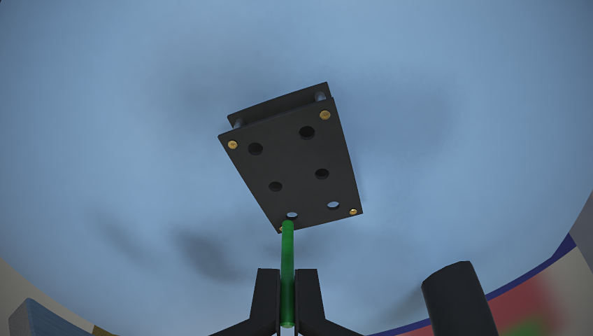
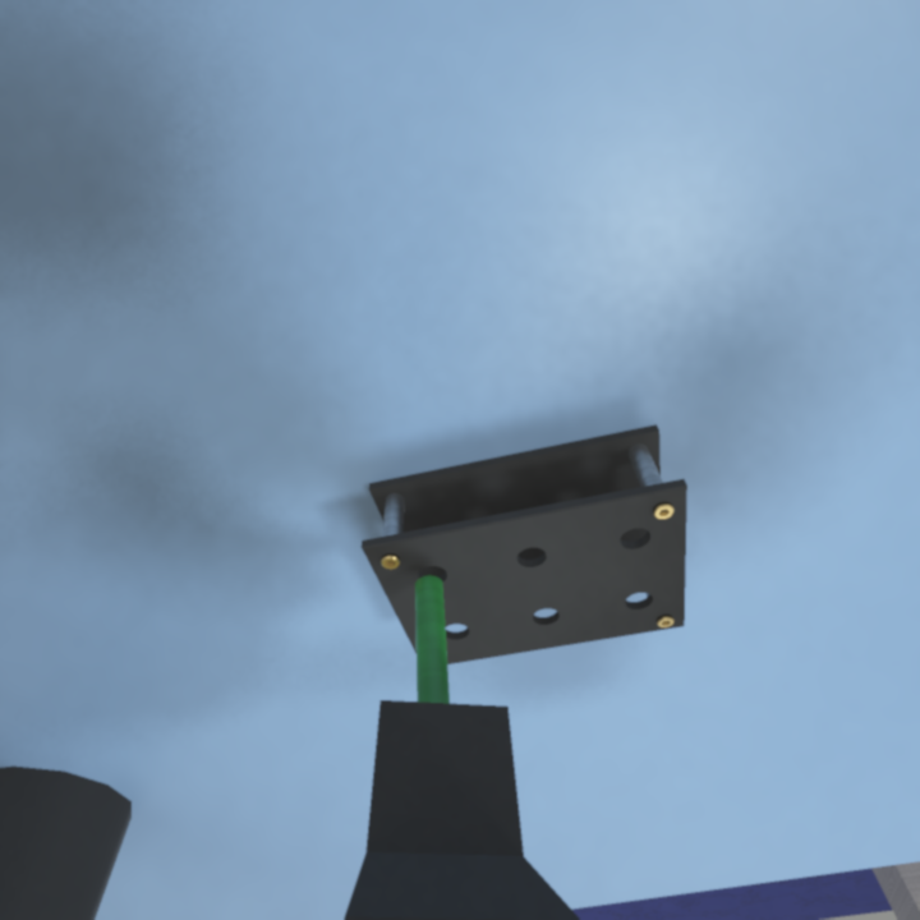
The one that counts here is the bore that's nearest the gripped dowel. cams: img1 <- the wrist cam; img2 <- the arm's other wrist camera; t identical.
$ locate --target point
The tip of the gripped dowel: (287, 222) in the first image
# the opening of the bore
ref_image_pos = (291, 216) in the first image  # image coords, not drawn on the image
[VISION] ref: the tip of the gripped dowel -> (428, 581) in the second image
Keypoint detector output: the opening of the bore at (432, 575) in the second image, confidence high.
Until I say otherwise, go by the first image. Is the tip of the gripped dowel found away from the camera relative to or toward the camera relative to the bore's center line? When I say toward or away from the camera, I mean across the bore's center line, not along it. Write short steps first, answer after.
The first image: tip at (287, 222), bore at (291, 216)
The second image: tip at (428, 581), bore at (432, 575)
Let g be the gap along the axis, d the offset away from the first image's camera, and s the offset to the right in the first image
s ≈ -2.3 mm
In the first image it looks 3.6 mm out along the axis: 0.76 g + 0.65 d + 0.01 s = 3.6
In the second image it looks -0.9 mm across the axis (right is positive): -1.0 d - 0.09 s = -0.9
Solving: g = 3.8 mm, d = 1.1 mm
Final answer: away

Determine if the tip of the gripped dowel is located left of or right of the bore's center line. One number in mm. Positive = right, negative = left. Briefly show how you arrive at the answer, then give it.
Tip at (287, 222), bore at (291, 216)
Gap along the axis ≈ 3.7 mm
Pushed straight in, it lands at (287, 217)
Its miss has a component of 3.9 px left
Scale that way ≈ 1.73 px/mm
Offset = 3.9 / 1.73 = 2.3 mm
Final answer: -2.3
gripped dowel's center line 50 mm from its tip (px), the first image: (287, 304)
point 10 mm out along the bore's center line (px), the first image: (291, 230)
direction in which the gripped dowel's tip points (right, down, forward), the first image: [-0.02, -0.59, 0.81]
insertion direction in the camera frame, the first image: [-0.02, -0.62, 0.79]
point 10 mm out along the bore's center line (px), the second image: (432, 609)
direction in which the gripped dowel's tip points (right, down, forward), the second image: [-0.07, -0.63, 0.77]
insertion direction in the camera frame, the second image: [-0.03, -0.63, 0.77]
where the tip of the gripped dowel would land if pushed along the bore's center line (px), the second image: (428, 569)

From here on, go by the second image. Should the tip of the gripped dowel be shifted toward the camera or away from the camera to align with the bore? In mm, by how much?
away, 2.4 mm

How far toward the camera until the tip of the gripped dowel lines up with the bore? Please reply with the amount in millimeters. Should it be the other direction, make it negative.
-2.4

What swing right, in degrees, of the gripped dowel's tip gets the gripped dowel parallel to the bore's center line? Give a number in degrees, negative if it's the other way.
2
